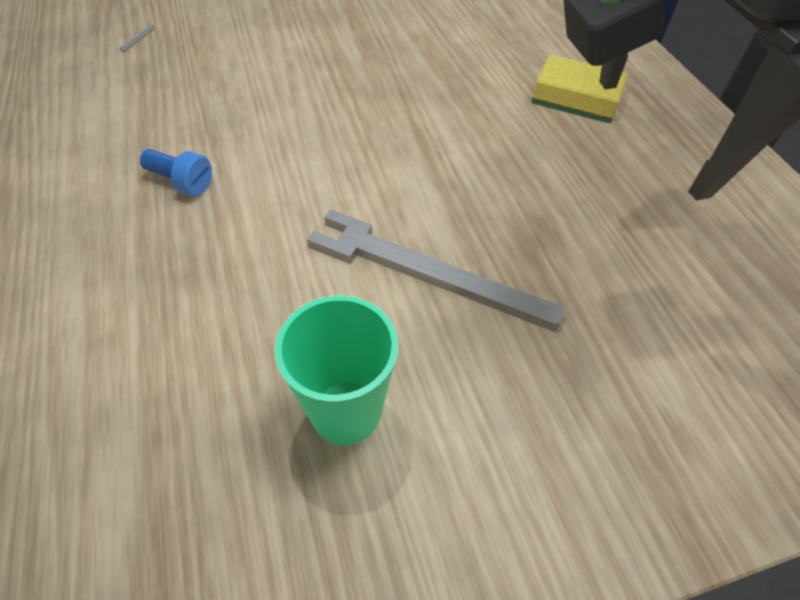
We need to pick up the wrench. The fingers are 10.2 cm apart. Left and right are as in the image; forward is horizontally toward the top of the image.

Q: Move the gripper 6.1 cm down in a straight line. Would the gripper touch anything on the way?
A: No
